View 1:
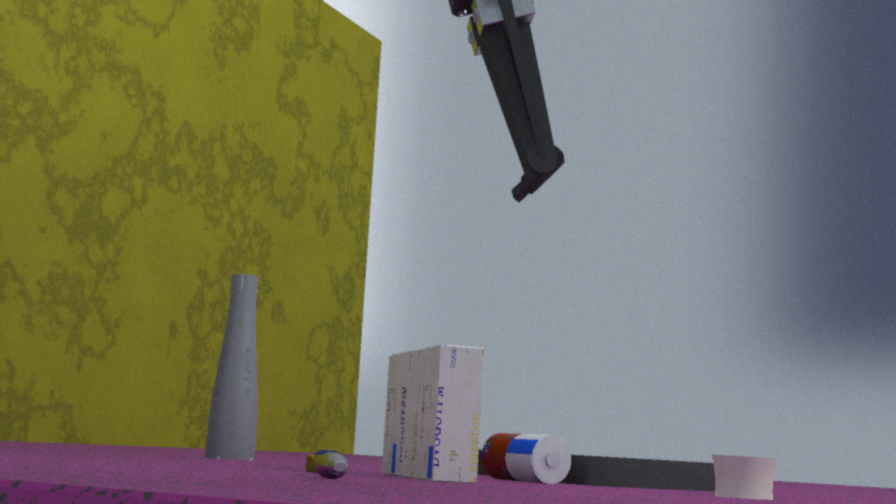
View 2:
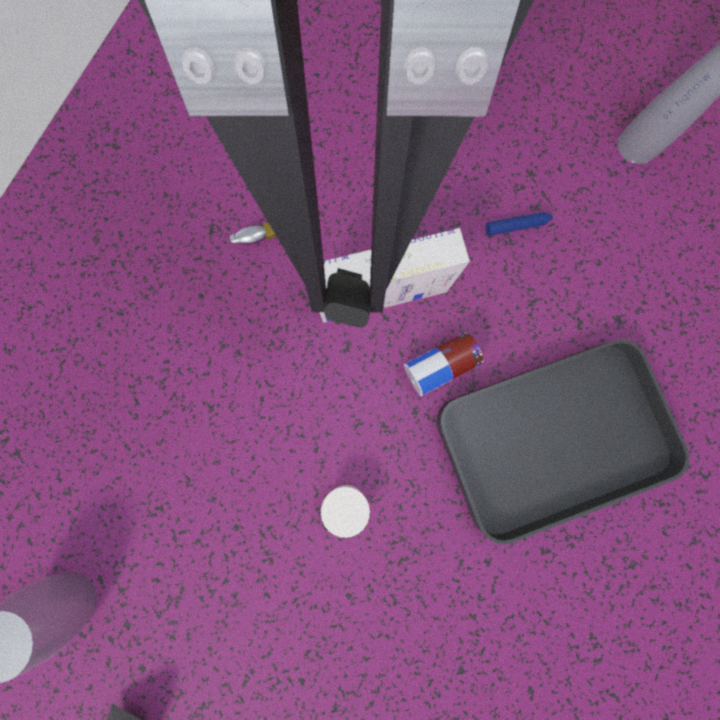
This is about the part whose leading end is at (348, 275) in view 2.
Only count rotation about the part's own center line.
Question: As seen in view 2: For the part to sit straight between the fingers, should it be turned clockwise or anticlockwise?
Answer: anticlockwise
